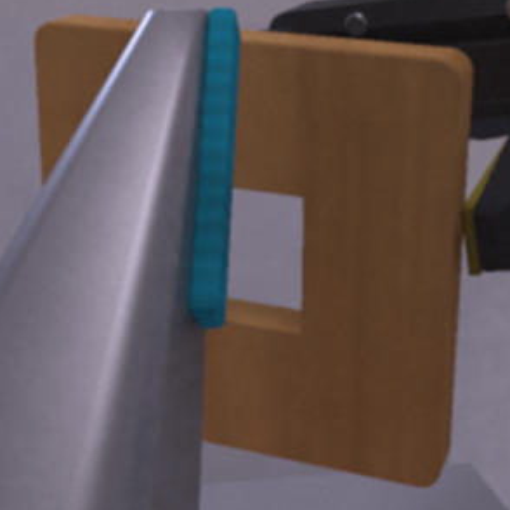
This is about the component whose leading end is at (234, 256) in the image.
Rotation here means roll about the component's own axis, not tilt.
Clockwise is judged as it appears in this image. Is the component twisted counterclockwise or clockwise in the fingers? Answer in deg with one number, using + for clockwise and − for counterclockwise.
11
